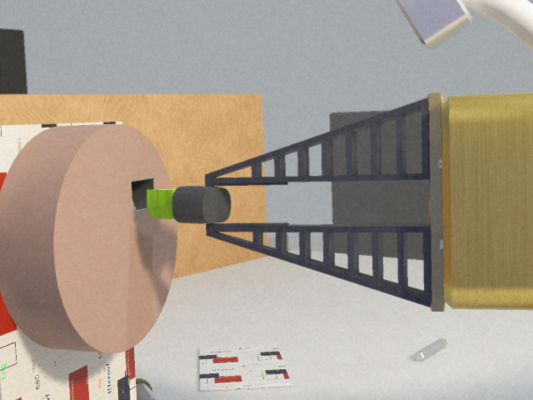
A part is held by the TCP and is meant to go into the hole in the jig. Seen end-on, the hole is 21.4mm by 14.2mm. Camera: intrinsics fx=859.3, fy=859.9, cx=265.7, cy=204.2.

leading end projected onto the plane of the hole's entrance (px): (139, 203)
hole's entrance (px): (143, 194)

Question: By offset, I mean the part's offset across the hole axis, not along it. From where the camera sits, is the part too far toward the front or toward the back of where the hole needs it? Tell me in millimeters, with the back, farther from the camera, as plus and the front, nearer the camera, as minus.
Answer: -3.1 mm

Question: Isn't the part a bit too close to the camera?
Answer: Yes
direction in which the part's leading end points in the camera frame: [-0.83, -0.03, 0.55]
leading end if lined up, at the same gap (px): (163, 194)

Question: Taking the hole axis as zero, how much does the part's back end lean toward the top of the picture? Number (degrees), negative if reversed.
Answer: -1

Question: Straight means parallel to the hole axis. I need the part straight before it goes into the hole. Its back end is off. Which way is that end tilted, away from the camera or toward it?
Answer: Toward the camera.
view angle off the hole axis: 59°
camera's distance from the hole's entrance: 43.3 cm
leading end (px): (160, 203)
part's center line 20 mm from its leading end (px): (192, 204)
